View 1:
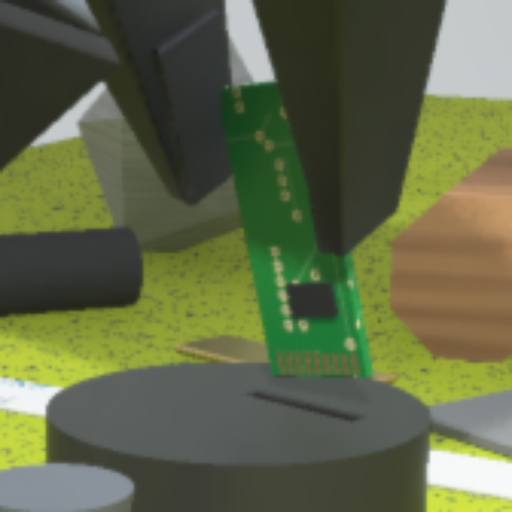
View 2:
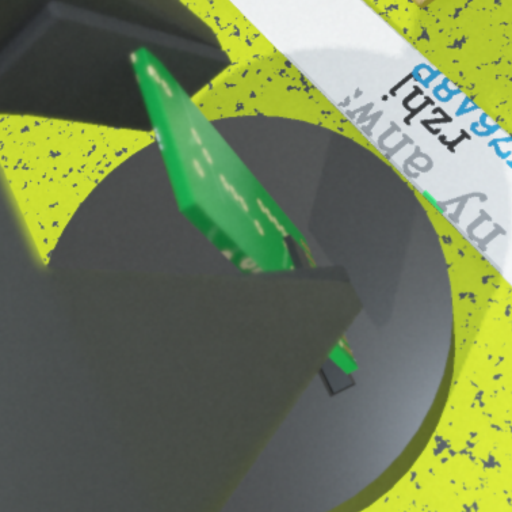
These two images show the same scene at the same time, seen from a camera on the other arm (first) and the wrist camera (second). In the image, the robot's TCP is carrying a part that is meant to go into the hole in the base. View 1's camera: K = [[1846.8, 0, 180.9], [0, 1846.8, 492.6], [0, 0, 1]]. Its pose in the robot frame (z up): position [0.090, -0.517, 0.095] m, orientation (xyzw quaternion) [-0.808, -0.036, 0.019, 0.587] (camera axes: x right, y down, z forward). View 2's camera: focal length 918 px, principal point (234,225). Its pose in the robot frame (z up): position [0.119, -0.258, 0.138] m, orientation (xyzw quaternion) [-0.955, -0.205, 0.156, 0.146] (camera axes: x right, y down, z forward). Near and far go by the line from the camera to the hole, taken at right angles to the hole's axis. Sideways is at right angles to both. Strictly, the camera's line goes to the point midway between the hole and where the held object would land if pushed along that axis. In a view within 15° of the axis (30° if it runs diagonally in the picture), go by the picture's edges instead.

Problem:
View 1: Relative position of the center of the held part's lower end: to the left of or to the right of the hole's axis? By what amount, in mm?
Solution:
right, 3 mm
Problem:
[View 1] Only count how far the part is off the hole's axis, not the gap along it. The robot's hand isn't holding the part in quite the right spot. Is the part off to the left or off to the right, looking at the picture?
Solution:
It's off to the right.
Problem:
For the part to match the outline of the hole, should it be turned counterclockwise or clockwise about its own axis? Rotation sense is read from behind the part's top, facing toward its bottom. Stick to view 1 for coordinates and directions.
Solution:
counterclockwise
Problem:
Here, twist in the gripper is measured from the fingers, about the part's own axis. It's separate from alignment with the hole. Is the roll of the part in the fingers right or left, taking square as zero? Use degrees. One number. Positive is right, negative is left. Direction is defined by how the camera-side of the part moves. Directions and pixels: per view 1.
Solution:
-3
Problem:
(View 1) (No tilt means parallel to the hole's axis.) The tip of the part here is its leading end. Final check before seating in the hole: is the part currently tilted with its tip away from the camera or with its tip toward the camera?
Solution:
It is tilted with its tip 2° toward the camera.
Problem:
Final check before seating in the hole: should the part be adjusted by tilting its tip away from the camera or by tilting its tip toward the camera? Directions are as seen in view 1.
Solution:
It should be adjusted by tilting its tip 2° away from the camera.
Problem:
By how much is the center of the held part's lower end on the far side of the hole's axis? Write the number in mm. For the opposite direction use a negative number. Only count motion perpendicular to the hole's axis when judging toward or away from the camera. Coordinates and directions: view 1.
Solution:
2
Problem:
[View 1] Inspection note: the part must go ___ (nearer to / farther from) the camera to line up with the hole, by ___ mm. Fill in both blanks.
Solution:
Nearer to, 2 mm
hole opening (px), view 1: (302,405)
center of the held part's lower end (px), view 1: (321,375)
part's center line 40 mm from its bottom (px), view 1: (273,120)
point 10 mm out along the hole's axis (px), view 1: (304,342)
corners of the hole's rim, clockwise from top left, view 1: (243,393), (255,390), (363,417), (351,420)
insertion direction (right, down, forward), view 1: [-0.01, 0.95, 0.31]
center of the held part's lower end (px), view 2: (325,303)
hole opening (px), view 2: (305,315)
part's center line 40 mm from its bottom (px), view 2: (186,150)
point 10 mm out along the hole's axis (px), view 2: (292,295)
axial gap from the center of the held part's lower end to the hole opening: 4 mm
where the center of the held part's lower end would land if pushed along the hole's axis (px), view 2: (330,311)
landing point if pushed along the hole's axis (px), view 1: (320,402)
